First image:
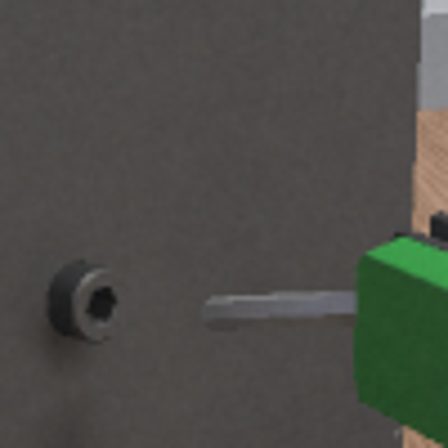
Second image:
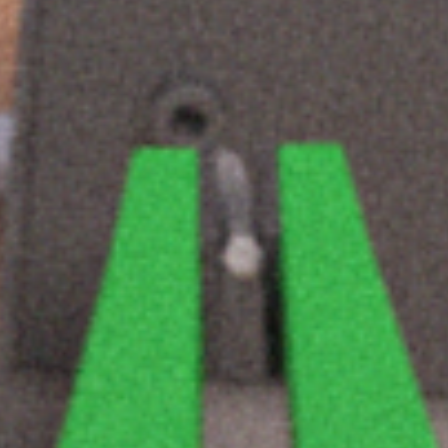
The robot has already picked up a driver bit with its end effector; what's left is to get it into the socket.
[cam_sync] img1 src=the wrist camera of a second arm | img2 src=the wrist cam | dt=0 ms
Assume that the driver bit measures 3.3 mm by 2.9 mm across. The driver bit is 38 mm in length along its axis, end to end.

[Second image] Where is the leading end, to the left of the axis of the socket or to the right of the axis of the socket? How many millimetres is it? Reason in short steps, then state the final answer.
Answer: Leading end at (224, 166), socket at (187, 124)
Gap along the axis ≈ 11.9 mm
Pushed straight in, it lands at (221, 116)
Its miss has a component of 34.8 px to the right
Scale that way ≈ 10.16 px/mm
Offset = 34.8 / 10.16 = 3.4 mm
Final answer: 3.4 mm right
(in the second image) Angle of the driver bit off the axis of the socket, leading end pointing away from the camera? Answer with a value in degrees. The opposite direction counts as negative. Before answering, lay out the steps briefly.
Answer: Leading end at (224, 166)
30 mm back along its center line: (238, 233)
If it were straight, that would be at (231, 318)
The difference has a component of 79.8 px nearer to the camera
At about 11.04 px/mm, that's 79.8 / 11.04 = 7.2 mm
Its tail end leans asin(7.2 / 30) = 14° that way, so its leading end points further from the camera
Final answer: +14
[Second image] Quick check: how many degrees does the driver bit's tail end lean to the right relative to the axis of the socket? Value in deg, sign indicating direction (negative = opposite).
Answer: +1
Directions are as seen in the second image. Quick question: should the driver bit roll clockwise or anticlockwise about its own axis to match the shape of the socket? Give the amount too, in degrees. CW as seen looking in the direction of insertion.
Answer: Hard to tell from this view: somewhere between 36 degrees clockwise and 3 degrees clockwise. A closer look or another angle would help.
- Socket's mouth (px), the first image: (102, 306)
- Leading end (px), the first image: (211, 314)
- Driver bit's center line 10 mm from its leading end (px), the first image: (285, 311)
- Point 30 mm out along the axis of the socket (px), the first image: (327, 376)
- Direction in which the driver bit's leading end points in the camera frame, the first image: [-0.69, -0.03, 0.72]
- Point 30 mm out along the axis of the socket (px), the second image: (188, 262)
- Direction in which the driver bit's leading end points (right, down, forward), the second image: [-0.05, -0.06, 1.00]
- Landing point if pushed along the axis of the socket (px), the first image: (127, 289)
